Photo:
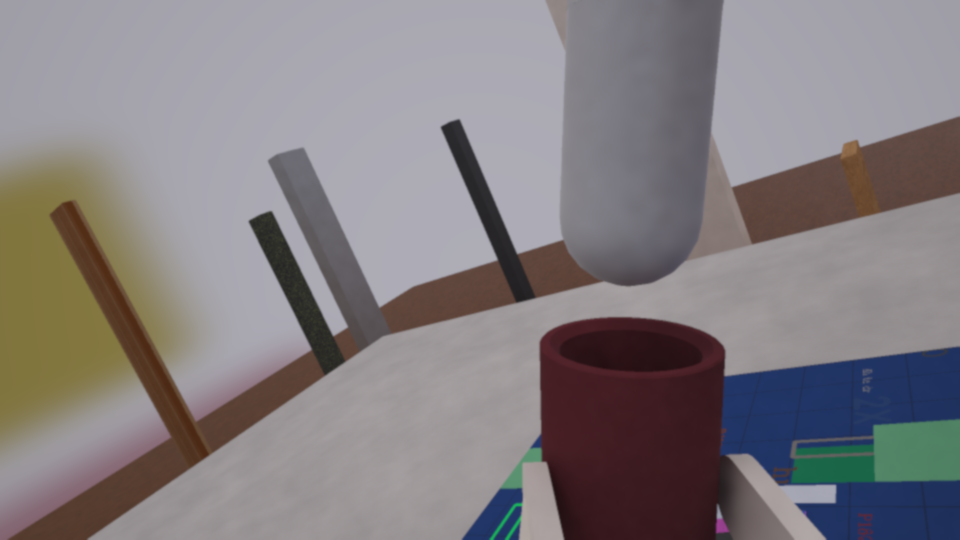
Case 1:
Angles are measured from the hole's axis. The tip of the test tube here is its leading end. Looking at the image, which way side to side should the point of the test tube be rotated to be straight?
Right

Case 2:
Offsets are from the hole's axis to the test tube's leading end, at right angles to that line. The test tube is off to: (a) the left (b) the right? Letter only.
a

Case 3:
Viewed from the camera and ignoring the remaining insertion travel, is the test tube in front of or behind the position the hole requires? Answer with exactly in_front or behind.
behind

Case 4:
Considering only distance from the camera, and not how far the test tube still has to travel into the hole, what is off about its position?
It is too far from the camera

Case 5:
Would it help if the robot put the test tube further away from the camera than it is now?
No
